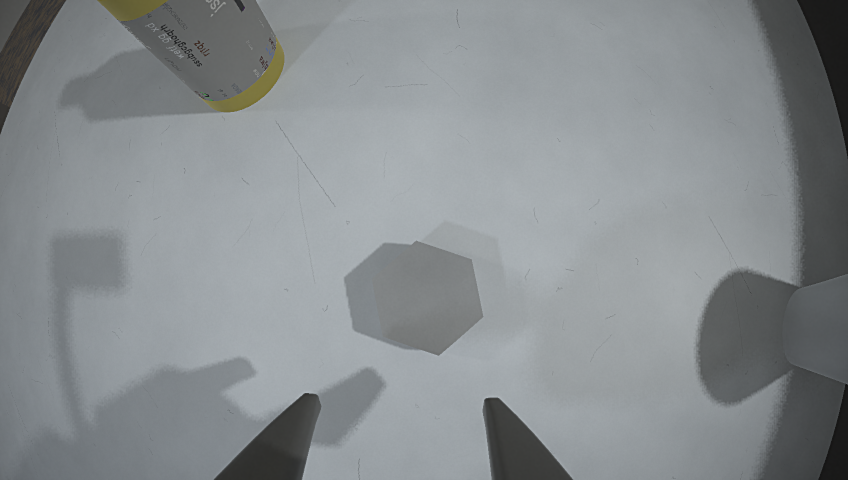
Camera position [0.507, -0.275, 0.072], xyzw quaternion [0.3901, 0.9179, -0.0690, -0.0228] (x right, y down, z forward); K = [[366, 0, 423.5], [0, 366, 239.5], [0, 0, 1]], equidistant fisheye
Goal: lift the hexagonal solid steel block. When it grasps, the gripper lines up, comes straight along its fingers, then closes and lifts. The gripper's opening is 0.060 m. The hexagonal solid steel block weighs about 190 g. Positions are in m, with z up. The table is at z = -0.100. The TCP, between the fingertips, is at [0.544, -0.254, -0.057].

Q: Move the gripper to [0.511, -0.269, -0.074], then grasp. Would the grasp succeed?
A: No

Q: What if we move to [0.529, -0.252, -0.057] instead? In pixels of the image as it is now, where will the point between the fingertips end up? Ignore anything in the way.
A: [434, 380]
